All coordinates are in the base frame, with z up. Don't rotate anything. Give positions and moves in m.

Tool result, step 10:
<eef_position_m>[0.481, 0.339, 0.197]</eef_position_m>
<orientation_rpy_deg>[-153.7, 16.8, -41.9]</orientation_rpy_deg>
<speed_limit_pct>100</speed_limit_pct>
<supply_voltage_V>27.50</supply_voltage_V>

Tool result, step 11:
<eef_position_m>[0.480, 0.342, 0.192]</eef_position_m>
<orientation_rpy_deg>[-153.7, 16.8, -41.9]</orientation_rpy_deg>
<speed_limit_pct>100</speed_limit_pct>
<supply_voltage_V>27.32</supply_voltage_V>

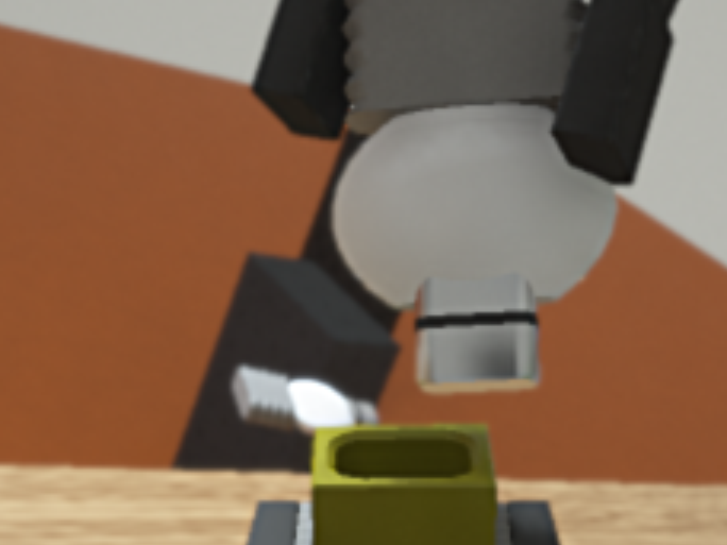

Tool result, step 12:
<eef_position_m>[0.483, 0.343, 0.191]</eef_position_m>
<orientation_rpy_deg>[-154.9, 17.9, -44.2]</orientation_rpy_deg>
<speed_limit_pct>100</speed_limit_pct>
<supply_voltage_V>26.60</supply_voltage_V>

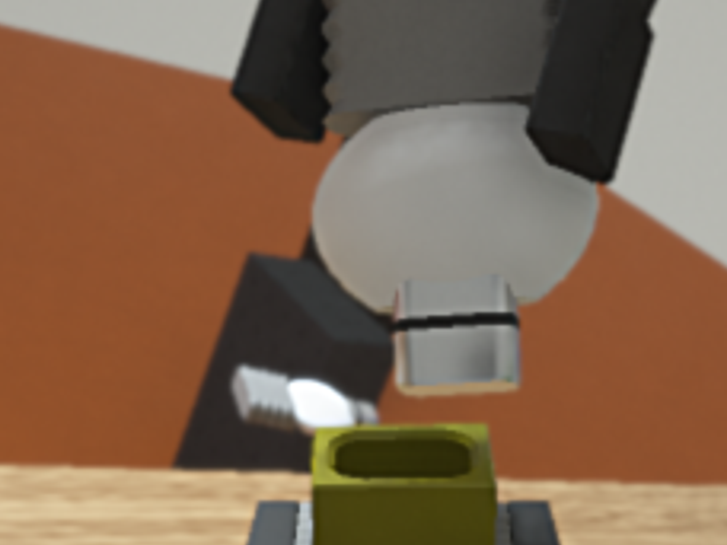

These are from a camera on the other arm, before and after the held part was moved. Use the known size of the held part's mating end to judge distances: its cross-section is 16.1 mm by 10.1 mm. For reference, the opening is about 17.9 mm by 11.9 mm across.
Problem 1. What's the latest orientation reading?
[-154.9, 17.9, -44.2]
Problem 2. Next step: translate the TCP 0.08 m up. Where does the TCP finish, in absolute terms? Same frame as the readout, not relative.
[0.483, 0.343, 0.271]
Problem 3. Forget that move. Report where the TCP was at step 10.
[0.481, 0.339, 0.197]
